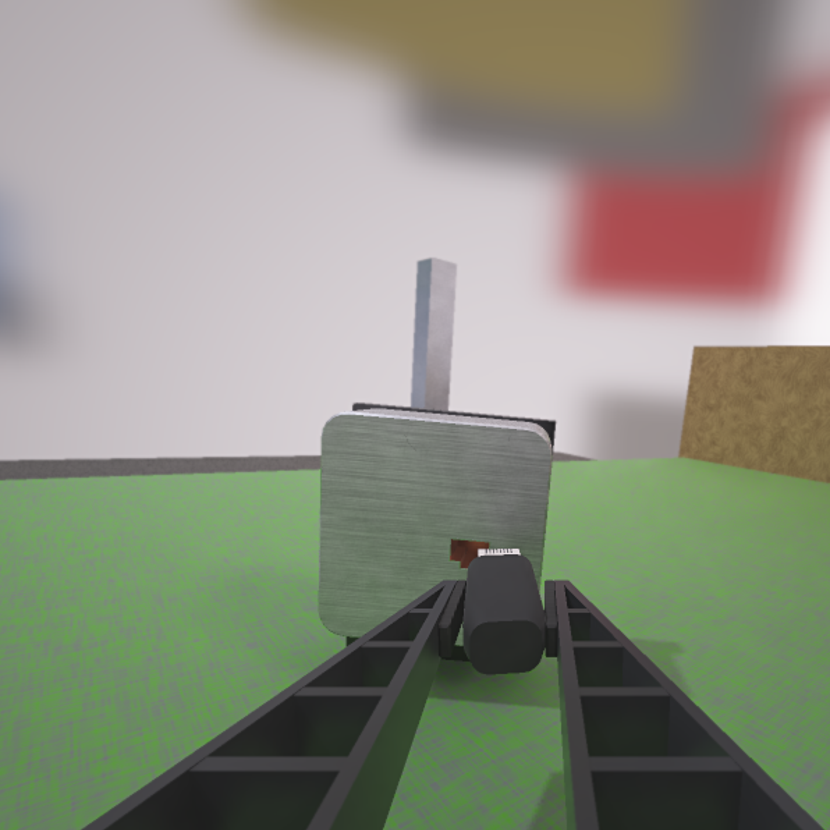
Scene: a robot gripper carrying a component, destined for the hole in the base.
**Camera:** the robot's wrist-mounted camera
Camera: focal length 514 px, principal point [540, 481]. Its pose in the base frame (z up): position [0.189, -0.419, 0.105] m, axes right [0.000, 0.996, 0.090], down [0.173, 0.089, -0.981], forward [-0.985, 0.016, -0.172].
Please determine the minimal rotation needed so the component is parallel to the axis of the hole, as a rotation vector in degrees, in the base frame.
[0, 0, -6]
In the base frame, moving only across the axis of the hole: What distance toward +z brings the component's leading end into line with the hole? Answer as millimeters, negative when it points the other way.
-1.9
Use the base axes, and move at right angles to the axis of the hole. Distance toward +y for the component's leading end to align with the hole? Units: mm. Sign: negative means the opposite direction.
-9.8
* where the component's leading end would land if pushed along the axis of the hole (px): [501, 548]
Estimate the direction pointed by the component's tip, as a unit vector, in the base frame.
[-0.99, -0.11, 0.00]
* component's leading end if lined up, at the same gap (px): [464, 563]
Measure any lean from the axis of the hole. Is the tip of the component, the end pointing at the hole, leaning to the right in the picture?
No
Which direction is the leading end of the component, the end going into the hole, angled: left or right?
left
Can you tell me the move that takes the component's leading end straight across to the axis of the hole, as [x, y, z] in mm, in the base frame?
[0.0, -9.8, -1.9]
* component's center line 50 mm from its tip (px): [505, 643]
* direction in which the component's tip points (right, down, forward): [-0.11, -0.18, 0.98]
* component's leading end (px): [498, 559]
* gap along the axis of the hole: 11.0 mm
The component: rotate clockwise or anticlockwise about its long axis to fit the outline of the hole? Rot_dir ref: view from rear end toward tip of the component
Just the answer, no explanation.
clockwise
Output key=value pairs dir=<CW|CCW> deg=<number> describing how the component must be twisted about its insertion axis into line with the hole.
dir=CW deg=5
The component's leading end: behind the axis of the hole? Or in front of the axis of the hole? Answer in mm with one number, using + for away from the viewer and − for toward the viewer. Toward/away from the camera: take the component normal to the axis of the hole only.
-4.3
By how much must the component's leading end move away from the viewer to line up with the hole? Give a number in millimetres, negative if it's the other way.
+4.3
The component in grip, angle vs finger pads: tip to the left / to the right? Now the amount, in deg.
left, 6°
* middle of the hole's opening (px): [469, 551]
